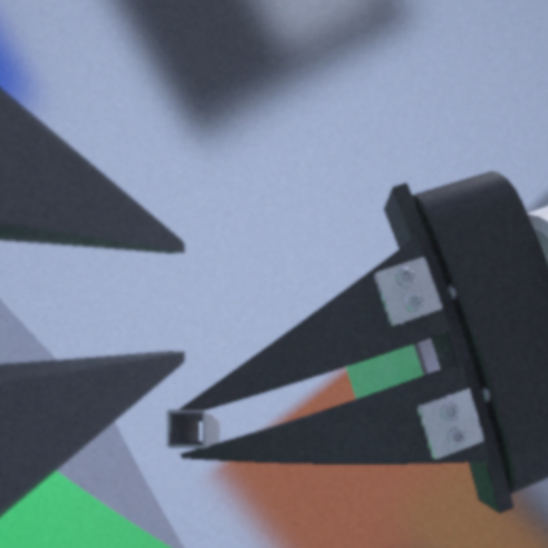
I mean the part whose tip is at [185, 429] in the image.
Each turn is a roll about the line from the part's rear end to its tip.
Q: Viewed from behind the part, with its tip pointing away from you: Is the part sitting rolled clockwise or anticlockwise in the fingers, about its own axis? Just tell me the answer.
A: Anticlockwise
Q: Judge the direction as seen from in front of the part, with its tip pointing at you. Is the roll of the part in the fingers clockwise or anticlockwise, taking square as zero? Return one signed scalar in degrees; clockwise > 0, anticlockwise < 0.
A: 17
